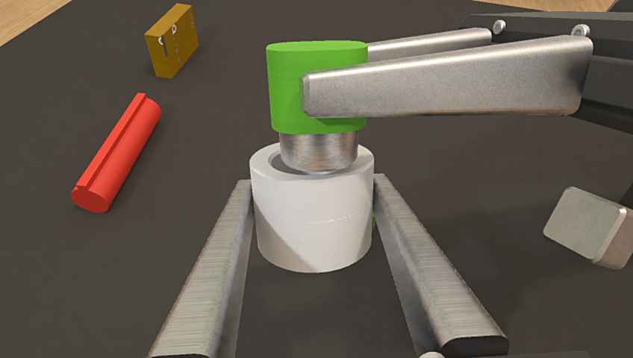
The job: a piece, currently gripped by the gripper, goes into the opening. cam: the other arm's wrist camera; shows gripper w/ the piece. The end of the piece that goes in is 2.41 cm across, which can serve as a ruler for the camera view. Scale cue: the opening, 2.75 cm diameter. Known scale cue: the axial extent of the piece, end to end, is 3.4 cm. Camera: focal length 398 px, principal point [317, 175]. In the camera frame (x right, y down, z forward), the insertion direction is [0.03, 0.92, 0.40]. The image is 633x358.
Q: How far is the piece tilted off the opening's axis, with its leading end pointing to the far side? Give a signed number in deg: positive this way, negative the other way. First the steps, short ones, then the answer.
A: Leading end at [319, 157]
30 mm back along its center line: [316, 58]
If it were straight, that would be at [316, 58]
The difference has a component of 0.0 px to the far side
At about 0.47 px/mm, that's 0.0 / 0.47 = 0.0 mm
Its rear end leans asin(0.0 / 30) = 0° that way
Answer: 0
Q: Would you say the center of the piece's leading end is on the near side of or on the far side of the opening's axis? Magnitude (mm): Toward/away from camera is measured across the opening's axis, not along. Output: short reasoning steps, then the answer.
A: Leading end at [319, 157], opening at [311, 157]
Gap along the axis ≈ 3.2 mm
Pushed straight in, it lands at [319, 166]
Its miss has a component of 9.5 px to the near side
Scale that way ≈ 1.14 px/mm
Offset = 9.5 / 1.14 = 8.3 mm
Answer: near side, 8.3 mm
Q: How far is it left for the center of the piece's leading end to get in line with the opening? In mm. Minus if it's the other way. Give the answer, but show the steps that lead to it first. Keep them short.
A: Leading end at [319, 157], opening at [311, 157]
Gap along the axis ≈ 3.2 mm
Pushed straight in, it lands at [319, 166]
Its miss has a component of 7.5 px right
Scale that way ≈ 3.06 px/mm
Offset = 7.5 / 3.06 = 2.5 mm
Answer: +2.5
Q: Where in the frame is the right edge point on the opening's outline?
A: [352, 156]
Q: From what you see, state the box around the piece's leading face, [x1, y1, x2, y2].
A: [283, 145, 355, 171]
